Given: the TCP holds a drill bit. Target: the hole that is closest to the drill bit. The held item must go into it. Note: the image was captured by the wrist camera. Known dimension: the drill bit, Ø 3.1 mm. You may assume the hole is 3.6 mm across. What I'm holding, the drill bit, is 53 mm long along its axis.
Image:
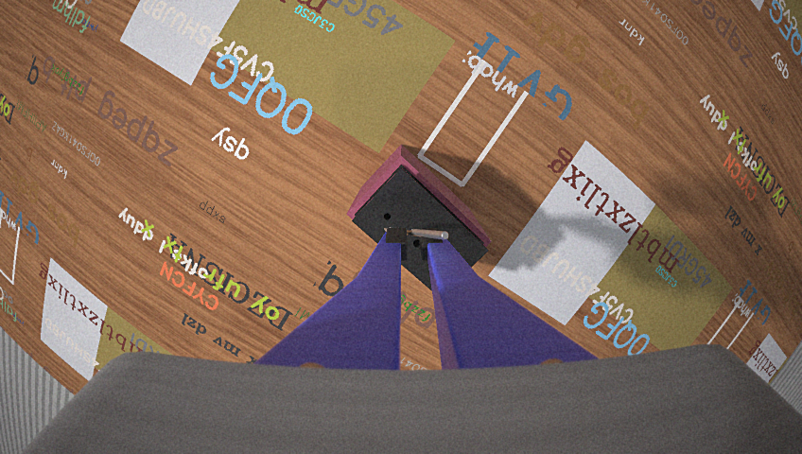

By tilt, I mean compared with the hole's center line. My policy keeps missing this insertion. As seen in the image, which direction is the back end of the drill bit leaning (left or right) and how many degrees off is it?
Right, 25 degrees
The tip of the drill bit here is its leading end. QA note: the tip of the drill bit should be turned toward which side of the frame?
Right
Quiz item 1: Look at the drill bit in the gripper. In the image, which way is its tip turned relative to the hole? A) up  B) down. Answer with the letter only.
B
